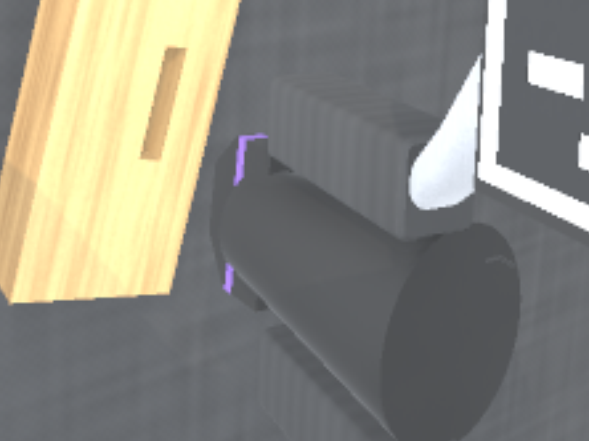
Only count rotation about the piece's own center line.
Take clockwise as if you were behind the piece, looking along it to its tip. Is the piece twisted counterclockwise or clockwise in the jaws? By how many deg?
Clockwise, 4.6°

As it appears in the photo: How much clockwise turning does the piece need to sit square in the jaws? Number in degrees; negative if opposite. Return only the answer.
-4.6
